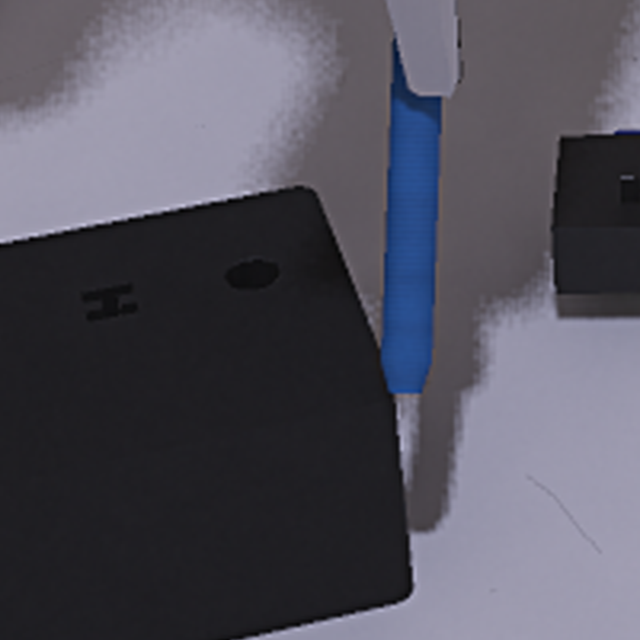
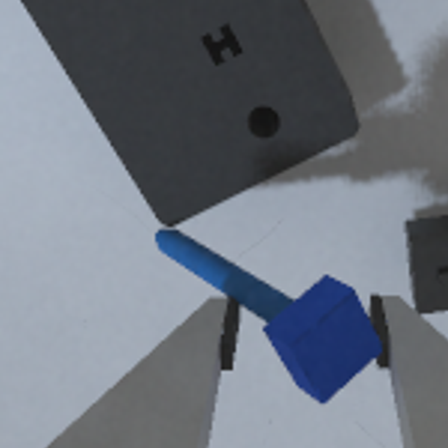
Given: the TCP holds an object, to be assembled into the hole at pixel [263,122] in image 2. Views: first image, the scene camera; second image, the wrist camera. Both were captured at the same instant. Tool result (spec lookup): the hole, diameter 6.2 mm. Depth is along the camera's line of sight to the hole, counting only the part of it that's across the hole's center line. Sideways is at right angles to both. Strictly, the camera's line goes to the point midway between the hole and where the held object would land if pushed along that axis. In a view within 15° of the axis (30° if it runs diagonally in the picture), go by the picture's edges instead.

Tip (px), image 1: (405, 392)
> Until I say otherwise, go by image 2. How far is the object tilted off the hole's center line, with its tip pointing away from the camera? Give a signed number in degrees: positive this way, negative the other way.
+15
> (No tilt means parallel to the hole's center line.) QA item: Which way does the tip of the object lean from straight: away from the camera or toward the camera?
The tip leans 15° away from the camera.
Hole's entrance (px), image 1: (252, 273)
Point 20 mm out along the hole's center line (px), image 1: (233, 125)
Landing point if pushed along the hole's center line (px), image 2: (163, 234)
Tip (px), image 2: (163, 236)
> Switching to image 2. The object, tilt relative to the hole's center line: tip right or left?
Left
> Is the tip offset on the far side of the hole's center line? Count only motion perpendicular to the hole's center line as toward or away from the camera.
Yes
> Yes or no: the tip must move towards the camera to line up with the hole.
Yes
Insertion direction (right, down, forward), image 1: [0.04, 0.85, 0.52]
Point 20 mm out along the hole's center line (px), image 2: (258, 148)
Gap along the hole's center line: 1.1 mm
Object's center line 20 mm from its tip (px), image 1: (412, 203)
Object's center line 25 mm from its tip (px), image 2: (221, 273)
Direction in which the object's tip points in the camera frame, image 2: [-0.57, -0.30, 0.76]
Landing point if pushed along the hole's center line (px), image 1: (406, 400)
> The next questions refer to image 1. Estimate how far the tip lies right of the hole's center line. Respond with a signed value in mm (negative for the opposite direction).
+15.2
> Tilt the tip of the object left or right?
Right
